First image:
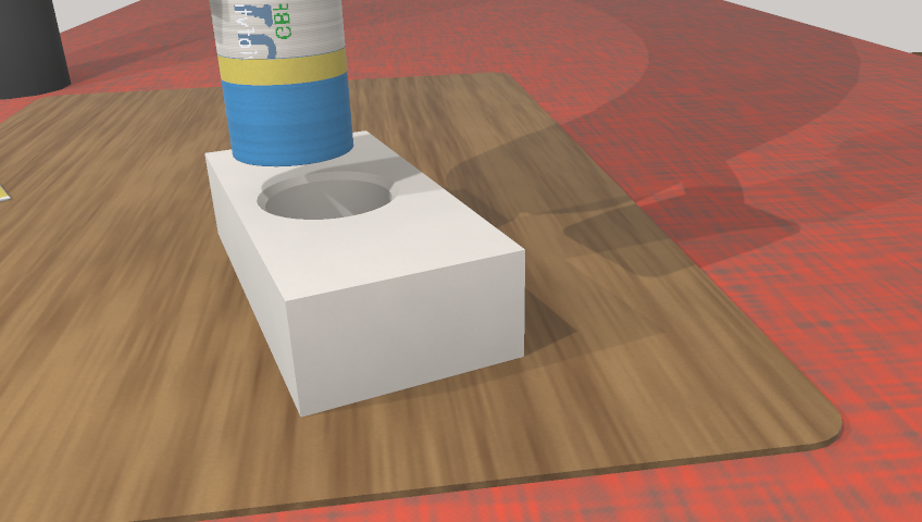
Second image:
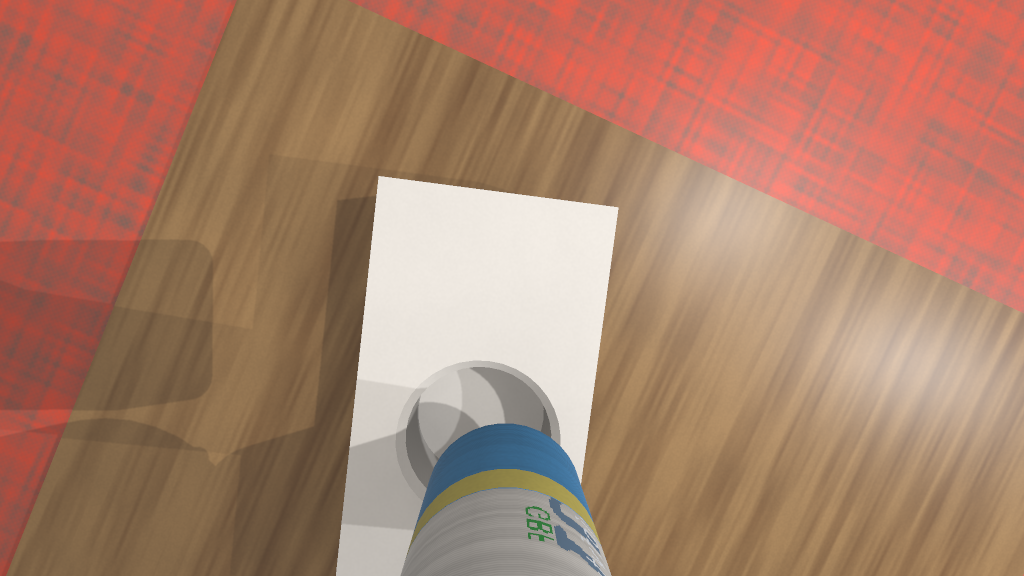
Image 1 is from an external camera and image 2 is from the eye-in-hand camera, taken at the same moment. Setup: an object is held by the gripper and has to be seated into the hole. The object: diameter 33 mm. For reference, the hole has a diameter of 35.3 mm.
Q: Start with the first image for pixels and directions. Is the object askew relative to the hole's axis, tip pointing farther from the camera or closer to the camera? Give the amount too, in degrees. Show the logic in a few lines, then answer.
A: If it were straight, the object would be seen about 74° from end-on
It's seen about 75° from end-on
Its back end leans 75 - 74 = 1° farther from the camera, so its tip points closer to the camera
Answer: 1° closer

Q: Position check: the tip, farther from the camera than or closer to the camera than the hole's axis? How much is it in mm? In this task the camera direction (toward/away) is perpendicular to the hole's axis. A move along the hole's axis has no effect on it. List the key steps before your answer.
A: The first image: tip at (294, 150), hole at (328, 193)
The second image: tip at (504, 497), hole at (478, 441)
Let g be the gap along the axis, d the offset away from the first image's camera, and s the offset to the right in the first image
s ≈ -8.2 mm
In the first image it looks 12.7 mm out along the axis: 0.94 g + 0.33 d + 0.01 s = 12.7
In the second image it looks 10.8 mm out along the axis: 0.37 g + 0.9 d - 0.23 s = 10.8
Solving: g = 11.8 mm, d = 5.0 mm
Answer: 5.0 mm farther

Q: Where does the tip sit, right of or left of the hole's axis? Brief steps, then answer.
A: Tip at (294, 150), hole at (328, 193)
Gap along the axis ≈ 11.7 mm
Pushed straight in, it lands at (298, 190)
Its miss has a component of 29.4 px left
Scale that way ≈ 3.61 px/mm
Offset = 29.4 / 3.61 = 8.1 mm
Answer: left
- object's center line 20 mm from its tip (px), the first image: (285, 77)
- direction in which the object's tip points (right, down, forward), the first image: [0.03, 0.92, 0.40]
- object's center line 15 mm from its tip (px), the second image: (505, 539)
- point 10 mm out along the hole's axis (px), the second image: (476, 459)
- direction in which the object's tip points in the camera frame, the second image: [-0.03, -0.08, 1.00]
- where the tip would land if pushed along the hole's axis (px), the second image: (503, 472)
